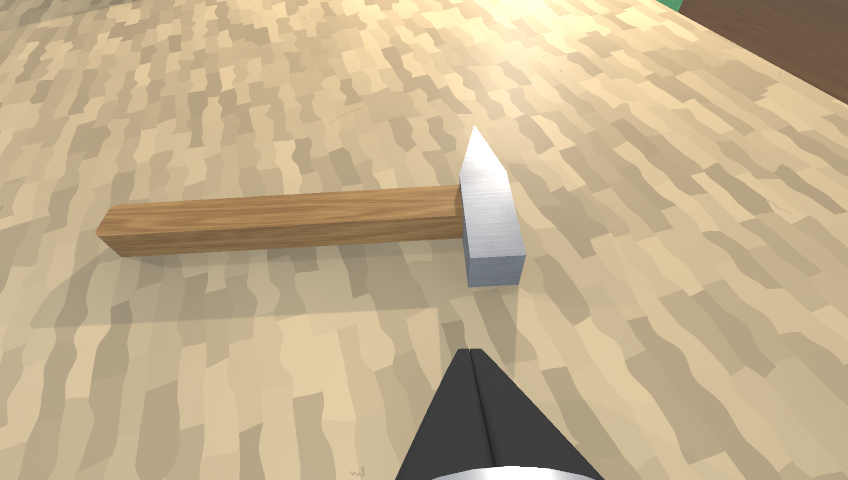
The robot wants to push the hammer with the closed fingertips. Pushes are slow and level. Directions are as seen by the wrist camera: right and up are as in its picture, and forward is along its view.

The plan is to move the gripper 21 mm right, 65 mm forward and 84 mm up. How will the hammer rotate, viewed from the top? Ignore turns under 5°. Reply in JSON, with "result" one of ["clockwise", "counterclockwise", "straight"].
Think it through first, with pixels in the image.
The push goes from [469, 363] to [495, 169].
In the image, it goes mostly up.
The center of mass is at [461, 212]. Projected to the push's height, it's at [461, 206].
The push's line passes right of the center of mass.
Pushing up, right of the center of mass, turns it counterclockwise.
Answer: {"result": "counterclockwise"}
